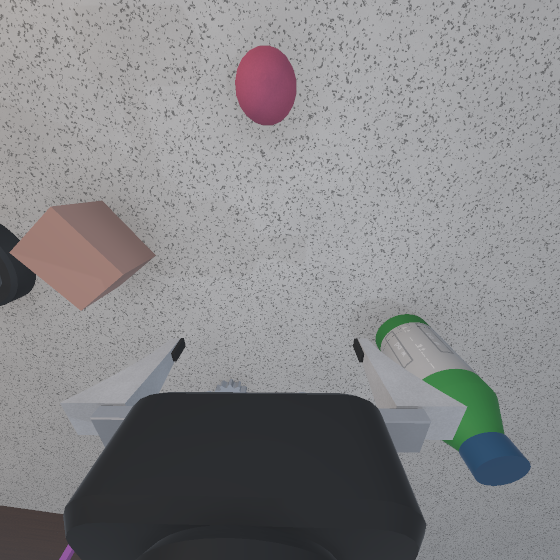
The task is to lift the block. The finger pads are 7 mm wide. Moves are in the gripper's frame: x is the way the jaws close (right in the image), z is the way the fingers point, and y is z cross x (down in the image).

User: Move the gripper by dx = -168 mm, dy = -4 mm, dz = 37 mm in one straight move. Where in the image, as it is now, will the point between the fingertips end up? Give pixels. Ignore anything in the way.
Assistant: [59, 306]

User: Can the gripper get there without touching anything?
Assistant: Yes

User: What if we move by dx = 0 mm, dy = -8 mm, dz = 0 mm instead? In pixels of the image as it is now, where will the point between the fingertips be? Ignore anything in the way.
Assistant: [267, 331]

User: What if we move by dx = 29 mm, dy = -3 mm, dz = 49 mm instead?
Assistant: [307, 300]

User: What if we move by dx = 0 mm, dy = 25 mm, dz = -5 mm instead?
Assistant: [269, 377]

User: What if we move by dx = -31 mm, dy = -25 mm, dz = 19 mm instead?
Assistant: [222, 293]
